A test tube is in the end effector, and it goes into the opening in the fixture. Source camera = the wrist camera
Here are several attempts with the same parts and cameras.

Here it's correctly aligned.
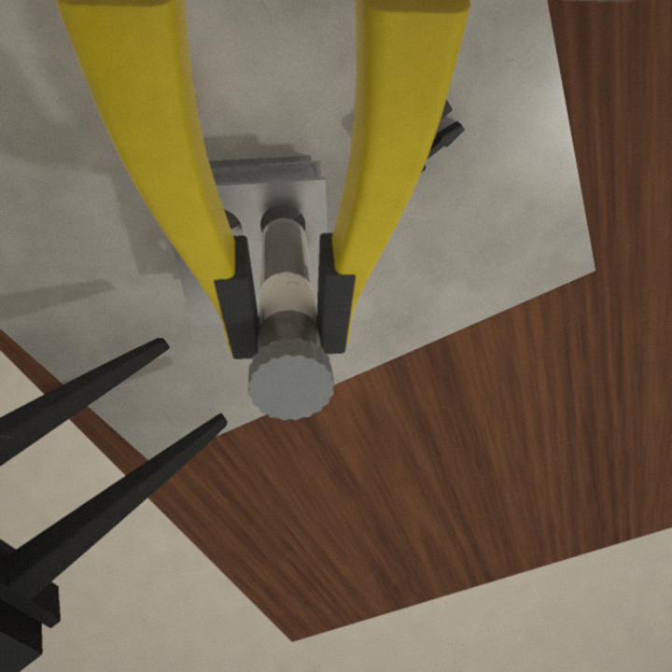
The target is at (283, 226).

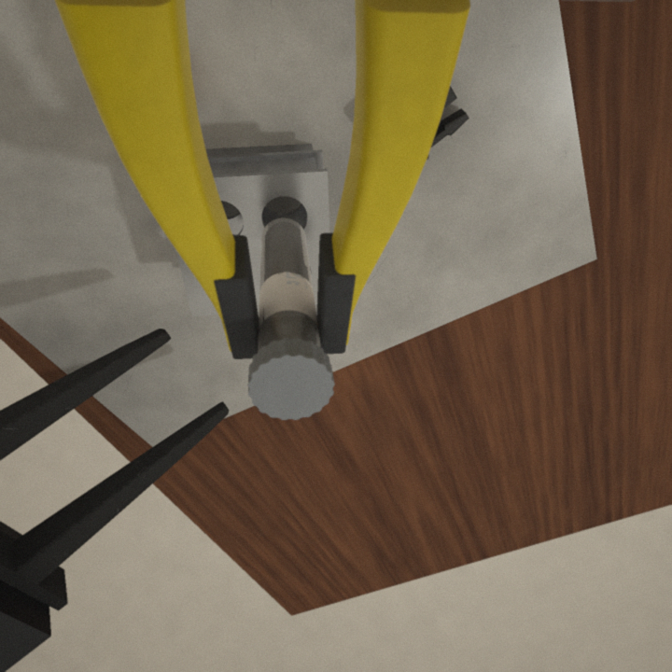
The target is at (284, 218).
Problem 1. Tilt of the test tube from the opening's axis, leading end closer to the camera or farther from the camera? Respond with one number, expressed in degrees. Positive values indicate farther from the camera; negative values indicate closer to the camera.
2.9
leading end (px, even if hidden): (283, 237)
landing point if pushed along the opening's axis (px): (283, 225)

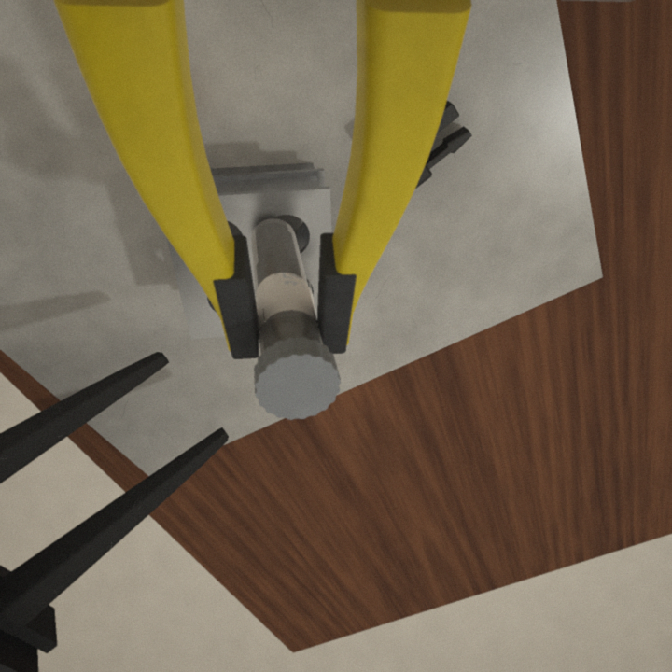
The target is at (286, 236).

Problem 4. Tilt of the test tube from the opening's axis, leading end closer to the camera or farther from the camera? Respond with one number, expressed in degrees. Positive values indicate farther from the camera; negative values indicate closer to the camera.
0.0
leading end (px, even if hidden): (273, 238)
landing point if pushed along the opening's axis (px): (273, 236)

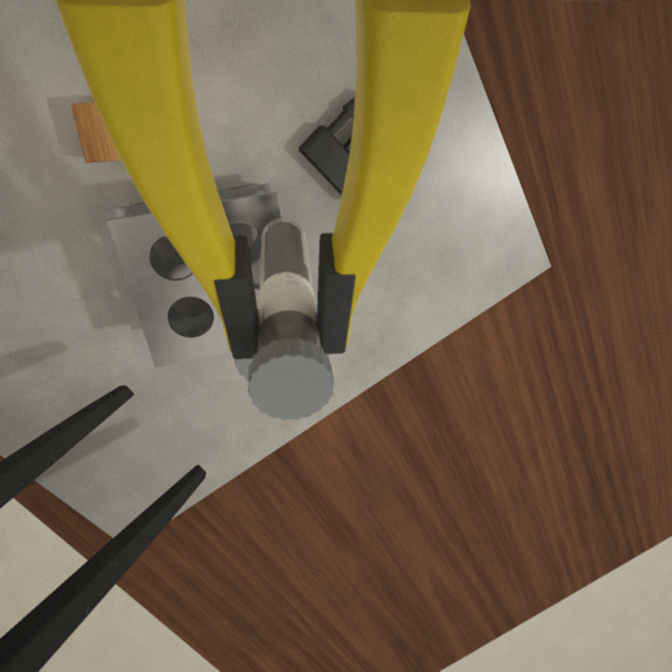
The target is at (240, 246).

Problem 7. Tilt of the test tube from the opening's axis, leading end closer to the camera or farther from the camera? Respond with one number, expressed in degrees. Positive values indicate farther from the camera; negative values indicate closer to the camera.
-7.0
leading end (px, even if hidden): (283, 237)
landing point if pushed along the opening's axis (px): (280, 233)

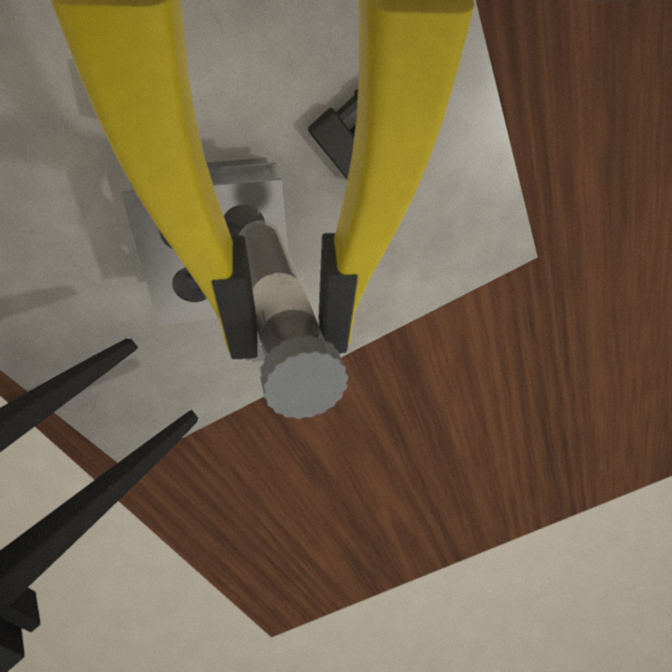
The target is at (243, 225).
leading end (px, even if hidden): (259, 240)
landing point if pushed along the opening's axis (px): (255, 216)

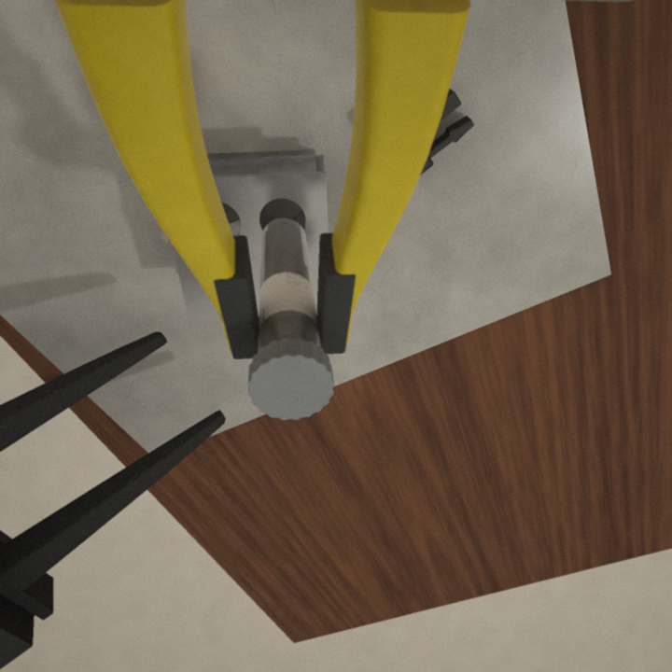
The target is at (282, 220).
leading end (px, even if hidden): (283, 237)
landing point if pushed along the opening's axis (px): (284, 229)

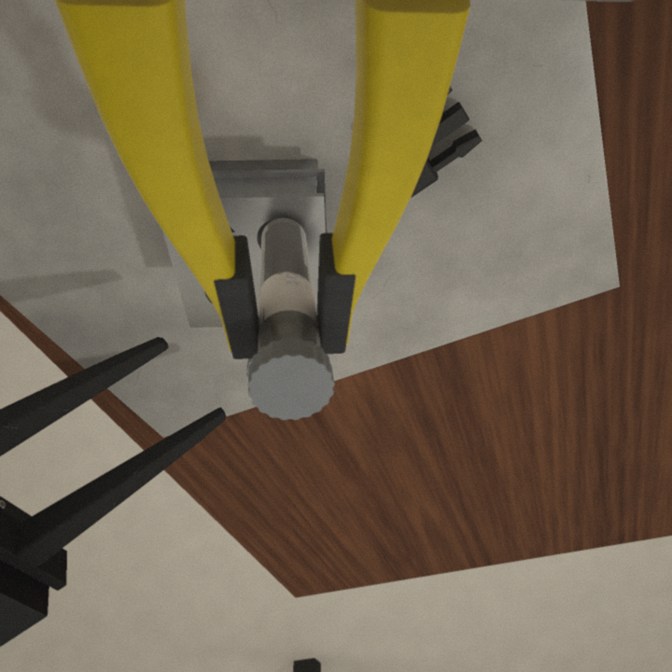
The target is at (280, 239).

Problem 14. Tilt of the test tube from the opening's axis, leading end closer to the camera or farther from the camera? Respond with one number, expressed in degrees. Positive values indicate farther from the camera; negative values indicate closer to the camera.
7.0
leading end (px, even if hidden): (283, 237)
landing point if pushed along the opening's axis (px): (284, 234)
